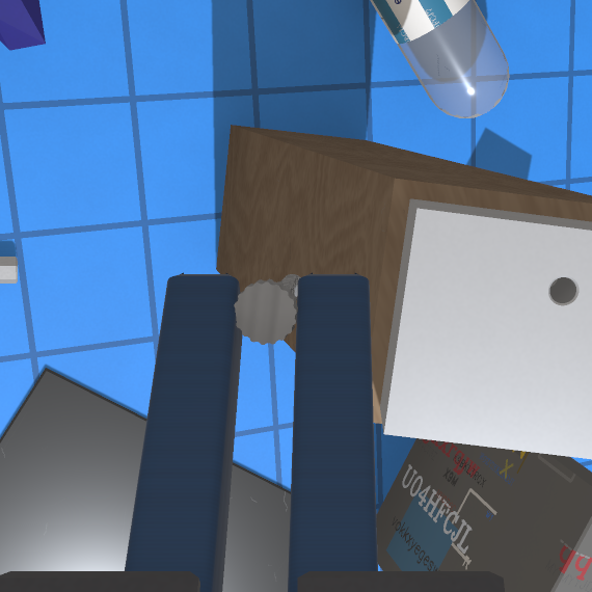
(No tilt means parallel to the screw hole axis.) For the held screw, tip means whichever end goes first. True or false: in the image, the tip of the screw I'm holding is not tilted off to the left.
True
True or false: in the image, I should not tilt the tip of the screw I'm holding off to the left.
False
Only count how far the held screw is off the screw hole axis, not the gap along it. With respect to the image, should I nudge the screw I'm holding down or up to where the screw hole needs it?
down
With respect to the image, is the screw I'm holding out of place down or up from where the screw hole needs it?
up
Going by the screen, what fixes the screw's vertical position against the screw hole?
Bring it lower
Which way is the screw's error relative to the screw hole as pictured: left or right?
Left
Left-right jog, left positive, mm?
-40.3 mm
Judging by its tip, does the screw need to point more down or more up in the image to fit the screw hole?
up
